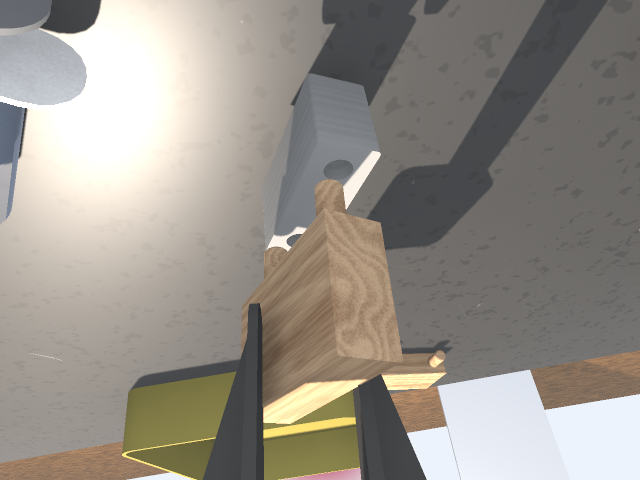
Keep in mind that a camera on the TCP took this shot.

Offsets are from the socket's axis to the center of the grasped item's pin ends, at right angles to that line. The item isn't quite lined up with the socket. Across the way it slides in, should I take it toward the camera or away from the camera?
away
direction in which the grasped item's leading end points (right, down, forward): [-0.07, -0.84, 0.54]
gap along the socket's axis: 5.7 mm
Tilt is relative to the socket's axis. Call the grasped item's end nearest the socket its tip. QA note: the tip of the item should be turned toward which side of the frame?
Left
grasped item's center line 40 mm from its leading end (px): (307, 364)
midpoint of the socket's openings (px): (316, 208)
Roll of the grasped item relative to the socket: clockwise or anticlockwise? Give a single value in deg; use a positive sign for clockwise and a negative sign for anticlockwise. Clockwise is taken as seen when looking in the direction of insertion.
7.2
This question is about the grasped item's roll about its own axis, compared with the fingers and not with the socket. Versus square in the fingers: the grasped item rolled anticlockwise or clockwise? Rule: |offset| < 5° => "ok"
clockwise
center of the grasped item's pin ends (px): (299, 222)
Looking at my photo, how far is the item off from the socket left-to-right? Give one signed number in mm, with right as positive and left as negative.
-5.2 mm
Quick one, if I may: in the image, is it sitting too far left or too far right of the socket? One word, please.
left
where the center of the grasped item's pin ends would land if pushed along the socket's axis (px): (298, 206)
